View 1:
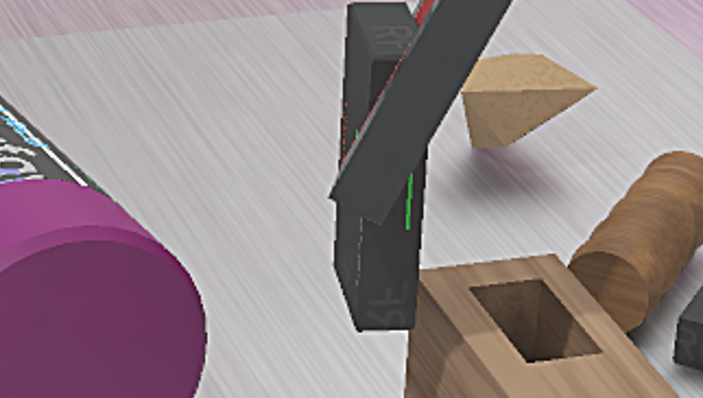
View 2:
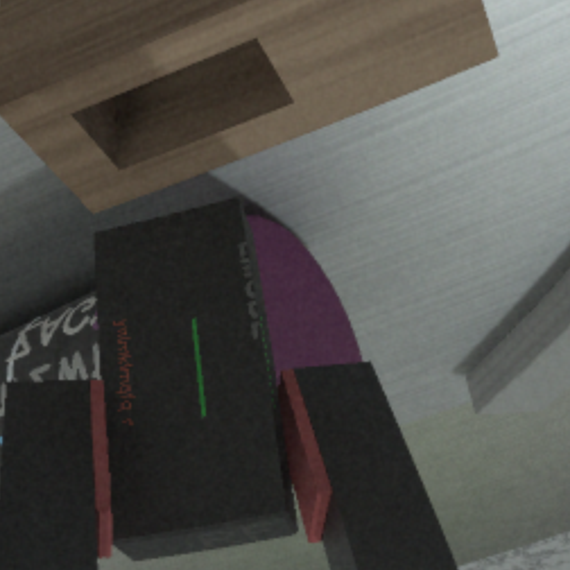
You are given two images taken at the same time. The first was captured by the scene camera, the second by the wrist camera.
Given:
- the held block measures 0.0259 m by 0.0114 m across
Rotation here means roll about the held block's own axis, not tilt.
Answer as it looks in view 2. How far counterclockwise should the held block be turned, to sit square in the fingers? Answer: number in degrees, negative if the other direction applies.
-19.5
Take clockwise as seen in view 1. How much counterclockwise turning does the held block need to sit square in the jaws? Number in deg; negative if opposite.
-19.5
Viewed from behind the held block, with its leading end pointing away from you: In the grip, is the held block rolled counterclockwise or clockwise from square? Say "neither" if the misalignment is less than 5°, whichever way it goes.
Counterclockwise
